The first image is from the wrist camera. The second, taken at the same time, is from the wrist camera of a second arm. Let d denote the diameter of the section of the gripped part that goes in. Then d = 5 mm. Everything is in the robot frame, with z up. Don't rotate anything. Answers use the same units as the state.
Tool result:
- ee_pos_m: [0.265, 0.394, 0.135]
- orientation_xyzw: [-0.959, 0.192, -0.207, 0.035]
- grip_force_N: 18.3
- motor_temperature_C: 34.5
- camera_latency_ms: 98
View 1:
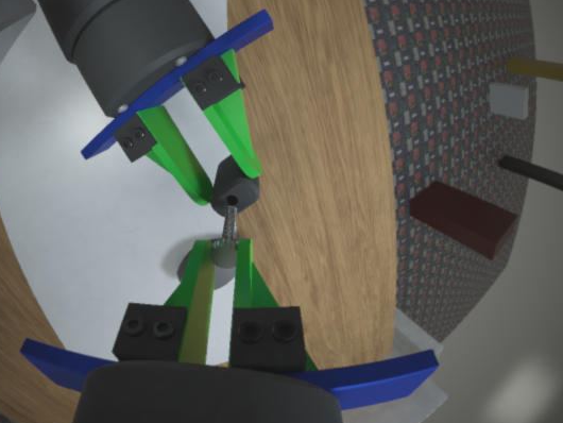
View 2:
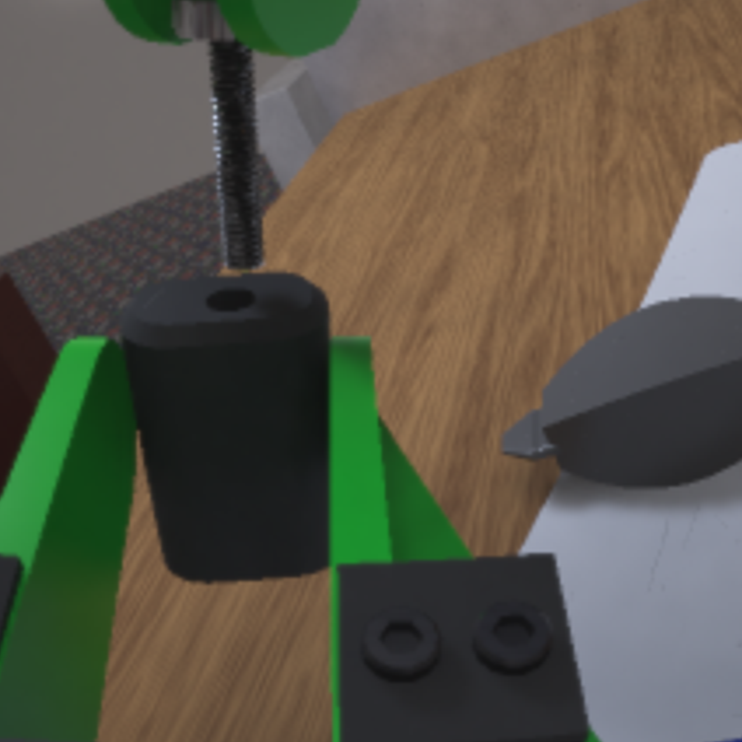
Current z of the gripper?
0.135 m
